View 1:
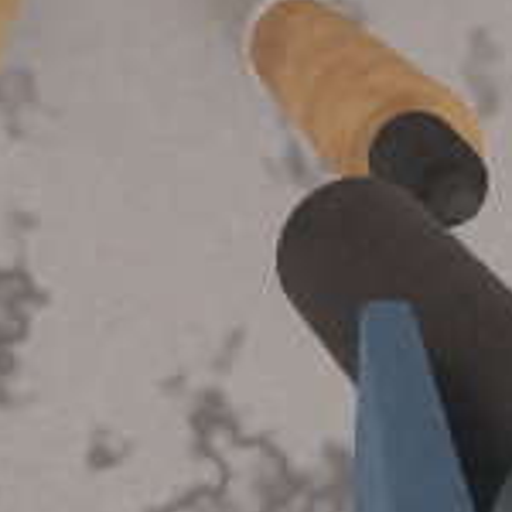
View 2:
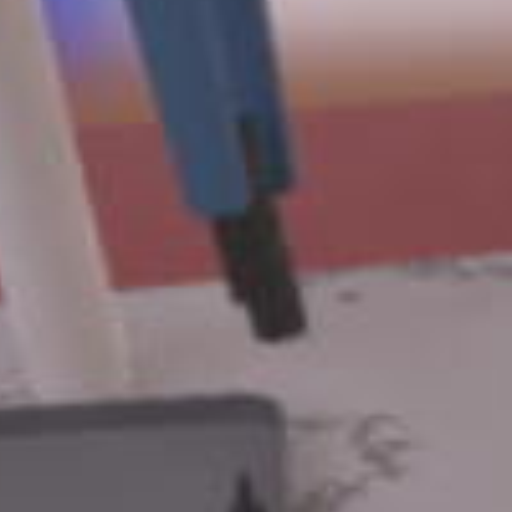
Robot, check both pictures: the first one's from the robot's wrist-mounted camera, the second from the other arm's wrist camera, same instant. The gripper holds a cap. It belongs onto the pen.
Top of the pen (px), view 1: (464, 205)
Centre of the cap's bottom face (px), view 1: (352, 251)
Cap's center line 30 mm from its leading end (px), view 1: (503, 418)
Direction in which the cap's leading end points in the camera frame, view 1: [-0.18, -0.35, 0.92]
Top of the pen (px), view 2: (243, 474)
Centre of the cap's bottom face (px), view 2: (281, 330)
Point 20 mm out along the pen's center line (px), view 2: (235, 386)
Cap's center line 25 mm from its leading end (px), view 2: (250, 217)
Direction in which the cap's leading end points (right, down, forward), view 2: [0.21, 0.80, 0.56]
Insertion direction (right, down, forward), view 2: [0.04, 0.86, 0.52]
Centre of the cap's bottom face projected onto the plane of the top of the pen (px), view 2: (289, 449)
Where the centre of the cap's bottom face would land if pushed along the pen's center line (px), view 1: (302, 179)
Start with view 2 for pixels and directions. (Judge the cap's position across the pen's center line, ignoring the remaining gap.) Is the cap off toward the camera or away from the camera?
away from the camera
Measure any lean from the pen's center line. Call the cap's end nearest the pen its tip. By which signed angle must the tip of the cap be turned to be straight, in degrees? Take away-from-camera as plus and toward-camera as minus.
-3°
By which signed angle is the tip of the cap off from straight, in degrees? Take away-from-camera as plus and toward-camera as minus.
+3°
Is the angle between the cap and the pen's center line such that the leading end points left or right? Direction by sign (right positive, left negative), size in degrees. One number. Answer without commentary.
10
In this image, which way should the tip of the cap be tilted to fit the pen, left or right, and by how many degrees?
Left, 10 degrees
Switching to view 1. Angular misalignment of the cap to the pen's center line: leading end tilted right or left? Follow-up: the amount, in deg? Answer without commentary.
Left, 9°
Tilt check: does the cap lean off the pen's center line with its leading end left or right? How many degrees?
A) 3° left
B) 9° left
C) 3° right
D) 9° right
B
